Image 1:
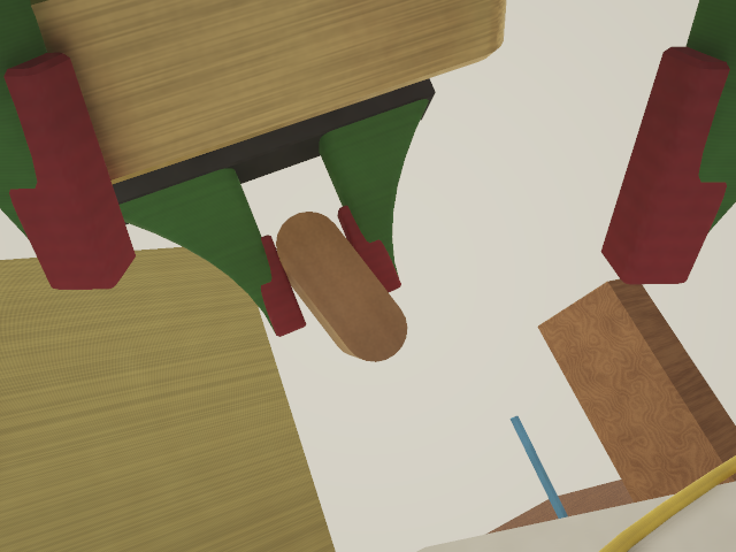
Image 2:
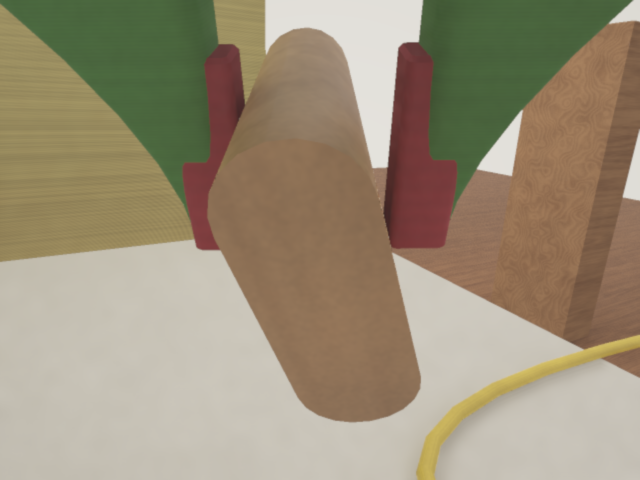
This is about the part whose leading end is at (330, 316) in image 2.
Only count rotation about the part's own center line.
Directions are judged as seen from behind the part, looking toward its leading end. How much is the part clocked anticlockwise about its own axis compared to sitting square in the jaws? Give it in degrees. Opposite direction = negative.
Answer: -15
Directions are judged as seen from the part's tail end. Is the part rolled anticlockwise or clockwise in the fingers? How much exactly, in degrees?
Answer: clockwise, 15°
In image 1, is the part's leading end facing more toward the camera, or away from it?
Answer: toward
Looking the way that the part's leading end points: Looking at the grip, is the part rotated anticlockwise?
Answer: no
